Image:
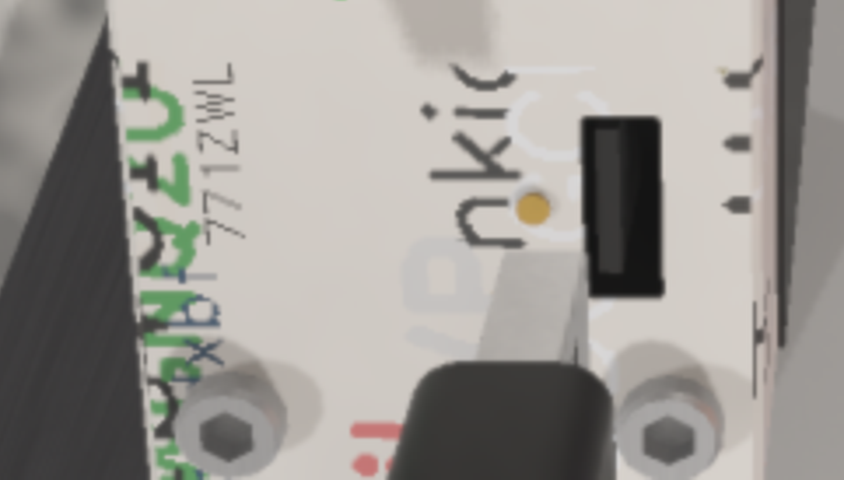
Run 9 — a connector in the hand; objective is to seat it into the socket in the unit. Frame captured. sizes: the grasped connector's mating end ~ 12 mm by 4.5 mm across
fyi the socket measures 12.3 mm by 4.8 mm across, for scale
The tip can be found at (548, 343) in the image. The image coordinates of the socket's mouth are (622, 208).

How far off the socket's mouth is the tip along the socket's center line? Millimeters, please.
11 mm
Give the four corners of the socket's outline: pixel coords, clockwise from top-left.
(579, 115), (661, 116), (664, 299), (584, 298)
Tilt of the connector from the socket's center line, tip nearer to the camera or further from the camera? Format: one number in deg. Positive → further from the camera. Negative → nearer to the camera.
0.0
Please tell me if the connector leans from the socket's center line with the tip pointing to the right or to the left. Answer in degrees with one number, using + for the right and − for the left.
0.0
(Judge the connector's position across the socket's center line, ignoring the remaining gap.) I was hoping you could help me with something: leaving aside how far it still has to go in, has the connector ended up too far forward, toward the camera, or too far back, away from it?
back
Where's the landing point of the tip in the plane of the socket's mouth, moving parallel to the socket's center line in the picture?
(573, 234)
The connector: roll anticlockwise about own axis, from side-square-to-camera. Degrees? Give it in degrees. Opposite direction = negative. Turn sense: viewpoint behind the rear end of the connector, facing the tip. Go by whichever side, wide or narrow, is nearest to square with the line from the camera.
12.8
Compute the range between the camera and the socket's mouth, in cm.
16.4 cm
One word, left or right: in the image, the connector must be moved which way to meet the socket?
right
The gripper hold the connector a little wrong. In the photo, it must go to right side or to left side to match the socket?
Right side
